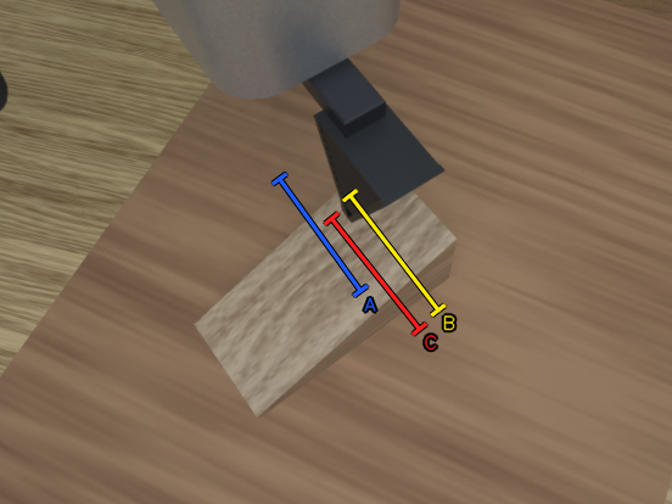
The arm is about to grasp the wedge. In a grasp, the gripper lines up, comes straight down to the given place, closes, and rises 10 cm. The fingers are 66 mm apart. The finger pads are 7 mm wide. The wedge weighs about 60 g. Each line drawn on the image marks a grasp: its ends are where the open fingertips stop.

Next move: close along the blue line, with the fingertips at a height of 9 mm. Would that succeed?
No
